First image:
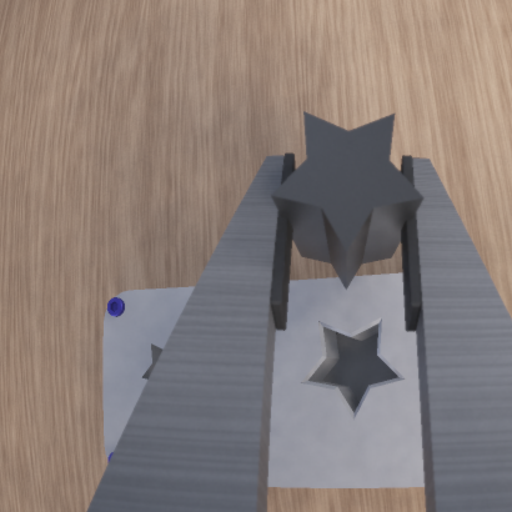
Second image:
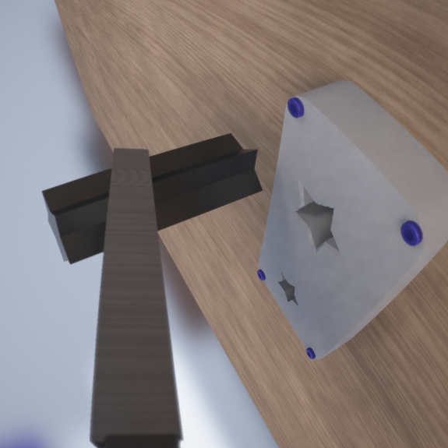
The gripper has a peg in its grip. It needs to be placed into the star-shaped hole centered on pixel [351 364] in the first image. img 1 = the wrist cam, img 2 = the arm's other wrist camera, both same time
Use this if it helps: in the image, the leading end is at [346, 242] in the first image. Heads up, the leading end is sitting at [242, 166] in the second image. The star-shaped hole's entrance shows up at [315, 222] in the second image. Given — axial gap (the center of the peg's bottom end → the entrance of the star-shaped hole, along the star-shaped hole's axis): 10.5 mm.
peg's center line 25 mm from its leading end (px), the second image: [186, 184]
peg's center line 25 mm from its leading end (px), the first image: [347, 226]
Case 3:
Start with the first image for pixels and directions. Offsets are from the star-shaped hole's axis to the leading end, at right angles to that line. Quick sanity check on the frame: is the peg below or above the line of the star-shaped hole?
Above
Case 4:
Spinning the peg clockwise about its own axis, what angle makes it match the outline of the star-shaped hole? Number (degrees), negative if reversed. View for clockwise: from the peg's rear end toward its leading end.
-3
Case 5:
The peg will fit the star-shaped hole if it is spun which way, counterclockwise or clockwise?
counterclockwise
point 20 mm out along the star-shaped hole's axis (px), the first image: [334, 361]
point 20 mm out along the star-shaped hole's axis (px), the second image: [268, 246]
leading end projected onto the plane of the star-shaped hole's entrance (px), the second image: [265, 156]
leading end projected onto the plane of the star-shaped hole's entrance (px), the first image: [354, 250]
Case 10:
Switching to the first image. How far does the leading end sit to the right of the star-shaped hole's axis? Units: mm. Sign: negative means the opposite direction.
+0.6
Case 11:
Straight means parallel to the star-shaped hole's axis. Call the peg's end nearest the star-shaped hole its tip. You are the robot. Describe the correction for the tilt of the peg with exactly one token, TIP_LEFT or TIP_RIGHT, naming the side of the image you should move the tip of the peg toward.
TIP_RIGHT
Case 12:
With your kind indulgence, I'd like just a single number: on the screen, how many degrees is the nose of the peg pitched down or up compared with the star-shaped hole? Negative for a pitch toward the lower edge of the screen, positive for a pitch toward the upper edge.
+4°
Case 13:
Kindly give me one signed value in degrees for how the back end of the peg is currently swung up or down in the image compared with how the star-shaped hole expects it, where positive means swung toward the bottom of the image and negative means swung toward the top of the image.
+4°
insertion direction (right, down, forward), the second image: [0.90, -0.41, 0.13]
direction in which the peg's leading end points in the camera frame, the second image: [0.87, -0.33, 0.35]
